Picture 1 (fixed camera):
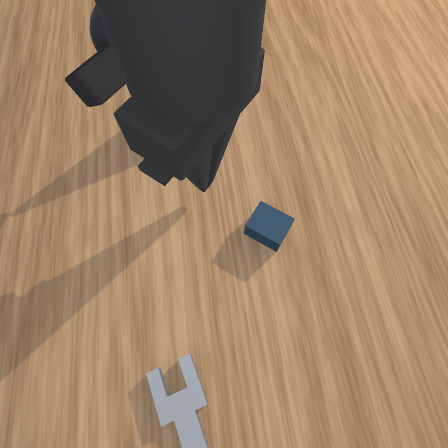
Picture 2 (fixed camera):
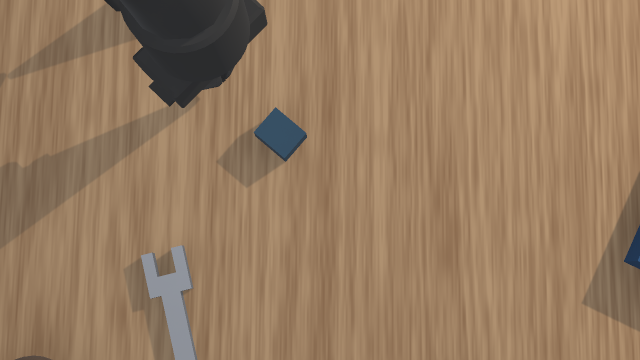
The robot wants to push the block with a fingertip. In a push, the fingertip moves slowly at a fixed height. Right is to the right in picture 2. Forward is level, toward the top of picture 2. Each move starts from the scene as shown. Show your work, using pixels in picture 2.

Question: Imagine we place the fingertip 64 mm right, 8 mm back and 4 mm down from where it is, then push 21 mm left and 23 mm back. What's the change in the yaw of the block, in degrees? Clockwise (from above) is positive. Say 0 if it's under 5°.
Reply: Center of mass: [280, 134]
Path: [301, 89] to [275, 117]
Looking along the push, its line passes 13 mm right of the center of mass.
Pushing on the right turns it counterclockwise.
Answer: -29

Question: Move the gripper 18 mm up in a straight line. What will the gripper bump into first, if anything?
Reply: Path of the gripper's tip: [221, 78] to [218, 72]
Height above the table: 15 mm to 32 mm
Nothing is in the way.
Answer: Nothing

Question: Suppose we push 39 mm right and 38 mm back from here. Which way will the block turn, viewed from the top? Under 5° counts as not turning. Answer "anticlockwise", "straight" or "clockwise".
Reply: Center of mass: [280, 134]
Path: [221, 78] to [269, 124]
The line of the push goes through the center of mass.
That leaves almost no lever to turn it.
Answer: straight

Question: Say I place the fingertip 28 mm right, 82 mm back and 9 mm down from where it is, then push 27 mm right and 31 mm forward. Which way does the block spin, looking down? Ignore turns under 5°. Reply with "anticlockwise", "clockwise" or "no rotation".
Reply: Center of mass: [280, 134]
Path: [255, 180] to [288, 141]
Looking along the push, its line passes 8 mm right of the center of mass.
Pushing on the right turns it counterclockwise.
Answer: anticlockwise
